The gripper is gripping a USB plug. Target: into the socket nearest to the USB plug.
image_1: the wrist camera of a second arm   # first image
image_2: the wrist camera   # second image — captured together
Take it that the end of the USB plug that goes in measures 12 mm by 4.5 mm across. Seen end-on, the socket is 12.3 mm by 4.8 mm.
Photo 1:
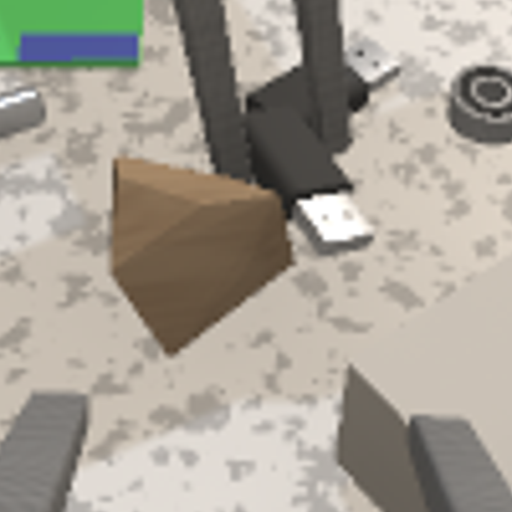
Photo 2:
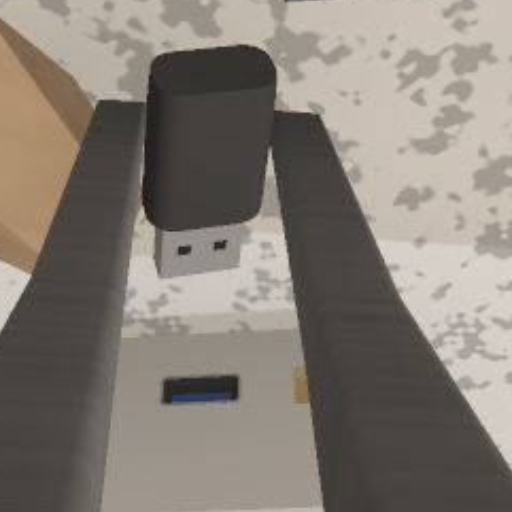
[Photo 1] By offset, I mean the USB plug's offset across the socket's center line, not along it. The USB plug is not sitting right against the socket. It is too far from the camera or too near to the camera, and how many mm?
Too far from the camera, by 0.9 mm.

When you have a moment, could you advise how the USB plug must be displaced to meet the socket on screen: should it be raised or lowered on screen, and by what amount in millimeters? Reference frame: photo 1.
Lowered, 2.5 mm

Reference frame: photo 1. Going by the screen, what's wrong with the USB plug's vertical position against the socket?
It's high

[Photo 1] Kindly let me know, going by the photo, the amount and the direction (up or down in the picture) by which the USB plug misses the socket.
Up, 2.5 mm

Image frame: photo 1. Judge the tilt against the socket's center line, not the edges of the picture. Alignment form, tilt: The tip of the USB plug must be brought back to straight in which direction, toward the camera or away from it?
The tip must be brought back 5° away from the camera.

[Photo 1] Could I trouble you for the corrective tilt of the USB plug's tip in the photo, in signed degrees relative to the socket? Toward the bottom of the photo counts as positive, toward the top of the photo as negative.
-9°

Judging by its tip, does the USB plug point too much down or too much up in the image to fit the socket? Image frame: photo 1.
down
